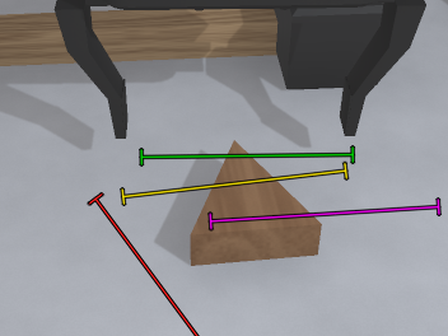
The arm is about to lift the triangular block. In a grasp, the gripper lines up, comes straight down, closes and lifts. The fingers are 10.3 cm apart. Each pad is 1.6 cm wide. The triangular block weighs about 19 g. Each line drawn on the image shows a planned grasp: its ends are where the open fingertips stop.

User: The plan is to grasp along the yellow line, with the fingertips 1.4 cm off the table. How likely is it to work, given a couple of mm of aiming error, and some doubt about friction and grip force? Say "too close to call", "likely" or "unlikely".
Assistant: likely
